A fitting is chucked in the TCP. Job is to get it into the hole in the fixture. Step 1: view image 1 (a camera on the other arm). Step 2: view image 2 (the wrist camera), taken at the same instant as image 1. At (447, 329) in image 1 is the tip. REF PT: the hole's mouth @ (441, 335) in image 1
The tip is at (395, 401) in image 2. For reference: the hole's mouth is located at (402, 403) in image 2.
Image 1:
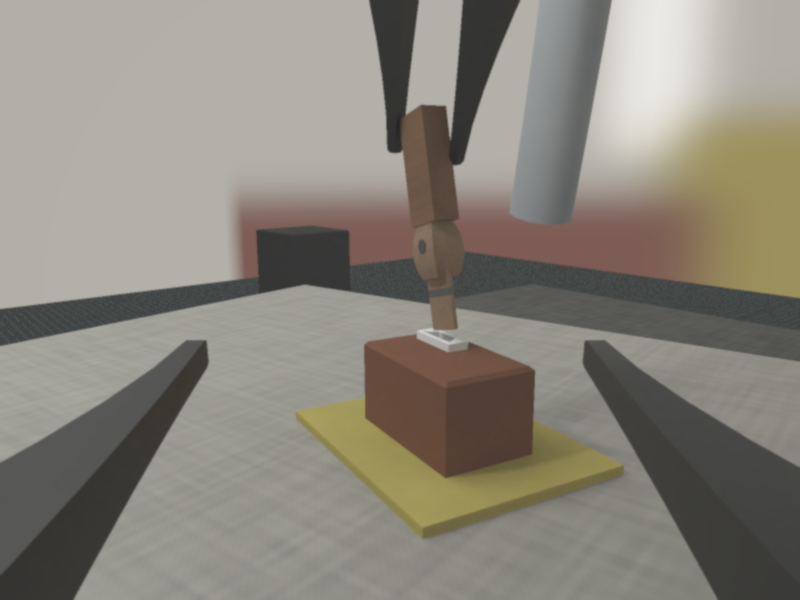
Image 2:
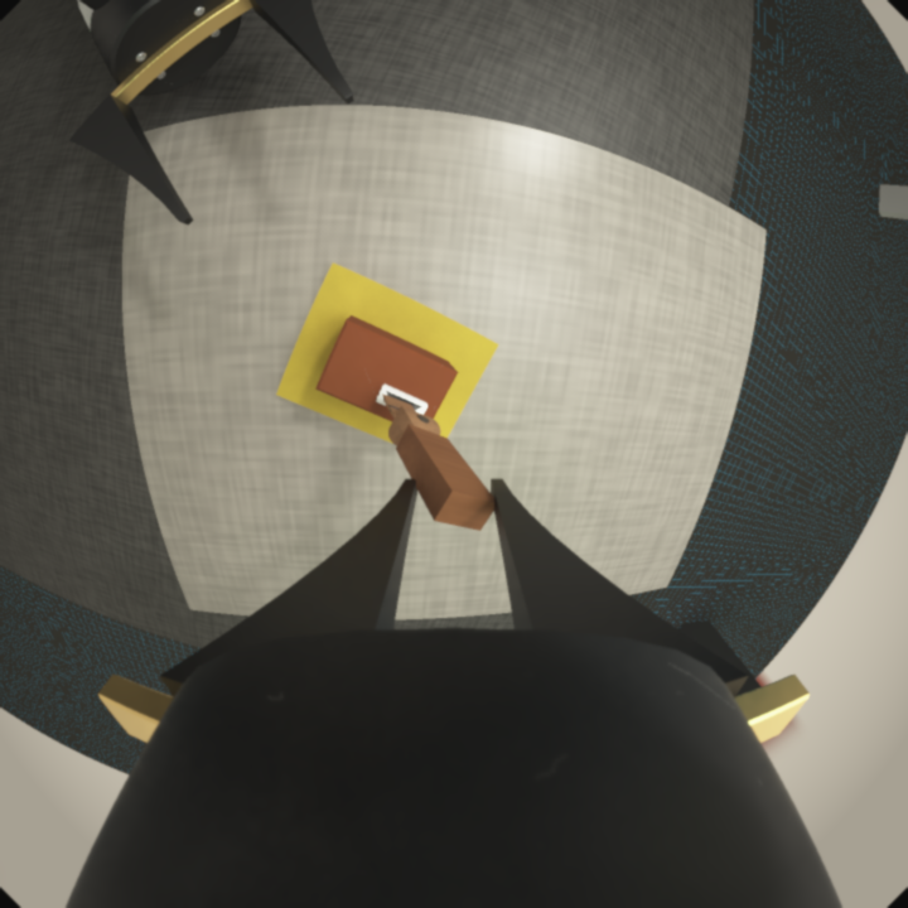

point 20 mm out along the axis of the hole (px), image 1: (441, 287)
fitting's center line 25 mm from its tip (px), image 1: (440, 267)
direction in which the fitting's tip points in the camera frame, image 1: [0.11, 0.99, -0.02]
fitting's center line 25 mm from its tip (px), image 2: (409, 423)
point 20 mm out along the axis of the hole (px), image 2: (404, 415)
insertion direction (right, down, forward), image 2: [-0.18, -0.41, 0.90]
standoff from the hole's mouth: 3 mm
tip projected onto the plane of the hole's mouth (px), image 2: (394, 399)
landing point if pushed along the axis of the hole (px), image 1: (447, 338)
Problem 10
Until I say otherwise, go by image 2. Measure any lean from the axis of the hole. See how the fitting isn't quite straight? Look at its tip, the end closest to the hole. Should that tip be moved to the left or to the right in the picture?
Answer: Right
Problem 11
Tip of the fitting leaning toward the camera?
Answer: Yes
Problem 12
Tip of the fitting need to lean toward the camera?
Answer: No
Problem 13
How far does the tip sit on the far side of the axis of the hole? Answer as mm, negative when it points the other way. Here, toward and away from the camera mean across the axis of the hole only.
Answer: -2
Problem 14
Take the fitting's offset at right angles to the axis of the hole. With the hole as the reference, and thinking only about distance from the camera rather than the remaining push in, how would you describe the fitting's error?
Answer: Closer to the camera than the target
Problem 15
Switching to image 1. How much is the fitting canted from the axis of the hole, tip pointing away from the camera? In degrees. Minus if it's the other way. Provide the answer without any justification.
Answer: -12
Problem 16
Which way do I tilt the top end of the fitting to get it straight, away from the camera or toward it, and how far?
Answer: Toward the camera, 12 degrees
